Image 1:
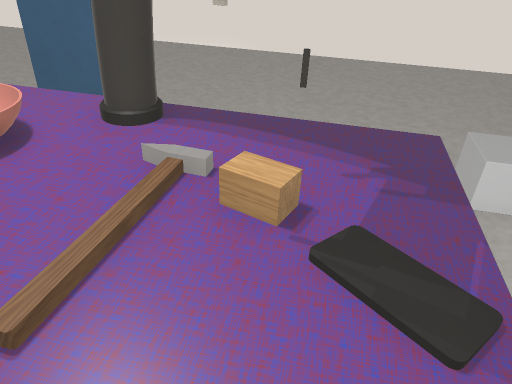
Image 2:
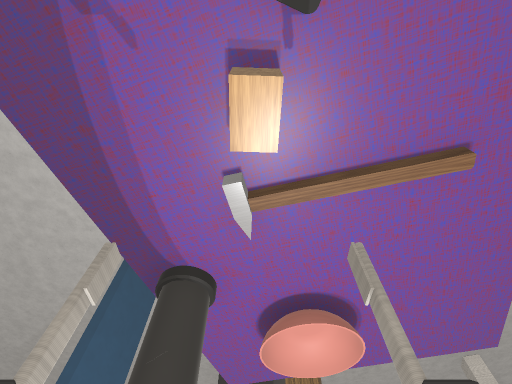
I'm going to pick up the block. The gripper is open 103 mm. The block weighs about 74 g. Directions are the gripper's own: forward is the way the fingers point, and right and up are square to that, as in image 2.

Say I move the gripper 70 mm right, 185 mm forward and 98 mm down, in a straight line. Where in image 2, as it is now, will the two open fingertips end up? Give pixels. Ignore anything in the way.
[263, 199] and [347, 199]

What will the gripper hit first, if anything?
The hammer

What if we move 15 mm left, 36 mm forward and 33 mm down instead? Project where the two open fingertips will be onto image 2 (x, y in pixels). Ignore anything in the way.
[133, 247] and [297, 247]
